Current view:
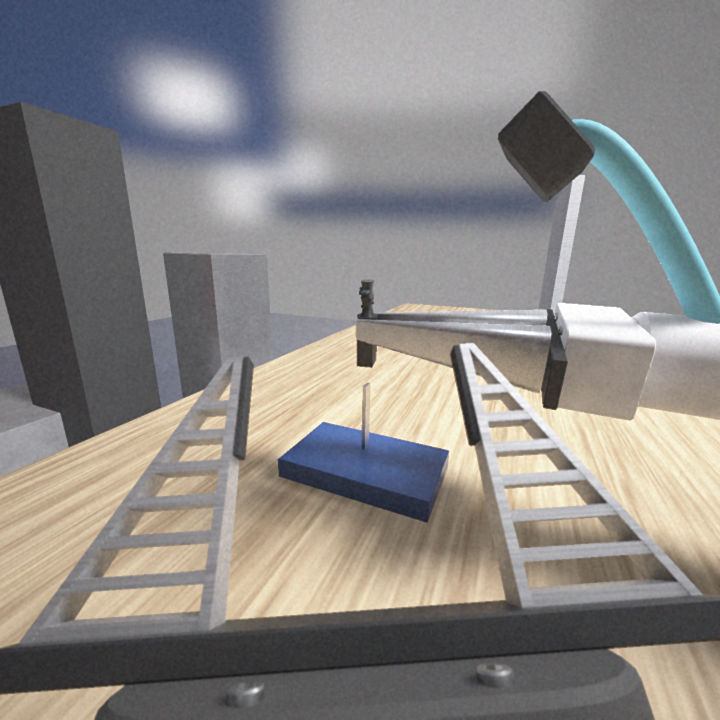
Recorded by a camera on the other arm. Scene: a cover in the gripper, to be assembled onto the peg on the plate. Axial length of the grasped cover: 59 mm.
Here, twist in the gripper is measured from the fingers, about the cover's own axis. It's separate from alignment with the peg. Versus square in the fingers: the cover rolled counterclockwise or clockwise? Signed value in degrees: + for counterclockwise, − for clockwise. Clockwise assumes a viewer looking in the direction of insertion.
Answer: +11
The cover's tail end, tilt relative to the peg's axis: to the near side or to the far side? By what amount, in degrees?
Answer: Near side, 4 degrees
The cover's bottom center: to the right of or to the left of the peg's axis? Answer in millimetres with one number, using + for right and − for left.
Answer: -0.4
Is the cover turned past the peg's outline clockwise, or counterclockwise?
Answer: counterclockwise
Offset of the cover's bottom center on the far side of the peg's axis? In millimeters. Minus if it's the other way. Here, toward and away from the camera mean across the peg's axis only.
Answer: +1.8
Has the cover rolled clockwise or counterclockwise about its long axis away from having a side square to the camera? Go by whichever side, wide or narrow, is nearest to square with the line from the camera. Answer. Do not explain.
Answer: Clockwise
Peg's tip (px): [366, 384]
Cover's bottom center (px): [366, 363]
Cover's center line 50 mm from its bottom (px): [367, 293]
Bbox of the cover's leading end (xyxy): [356, 358, 376, 368]
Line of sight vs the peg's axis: 69 degrees
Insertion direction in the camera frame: [-0.02, 0.96, 0.29]
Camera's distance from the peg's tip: 26.1 cm
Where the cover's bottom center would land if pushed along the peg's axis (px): [366, 383]
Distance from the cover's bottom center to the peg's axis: 1.8 mm
